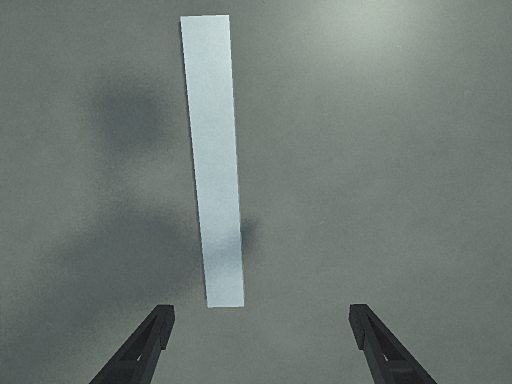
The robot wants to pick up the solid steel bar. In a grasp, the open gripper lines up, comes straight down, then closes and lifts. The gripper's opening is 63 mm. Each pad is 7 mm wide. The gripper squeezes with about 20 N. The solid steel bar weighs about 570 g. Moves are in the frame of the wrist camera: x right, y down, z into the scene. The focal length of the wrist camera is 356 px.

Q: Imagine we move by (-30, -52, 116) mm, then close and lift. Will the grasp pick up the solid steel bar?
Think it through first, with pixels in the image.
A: Open fingertips: (169, 179) and (260, 179)
Their height above the table: 4 mm
Way in: clear.
The fingers overlap it by 9 mm from their tips.
Width at the pads: 27 mm
Once gripped, the pads press on it head-on.
Weight: about 570 g
Center of mass: (217, 179), 1 mm horizontally from the middle of where it's gripped
The pads can hold that.
Answer: Yes.

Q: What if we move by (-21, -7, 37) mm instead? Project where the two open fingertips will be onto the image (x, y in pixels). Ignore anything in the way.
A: (147, 270) and (282, 270)

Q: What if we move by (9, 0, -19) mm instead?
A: (189, 333) and (395, 333)

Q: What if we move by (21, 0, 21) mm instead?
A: (235, 295) and (385, 295)

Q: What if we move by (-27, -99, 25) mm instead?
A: (124, 65) and (270, 63)
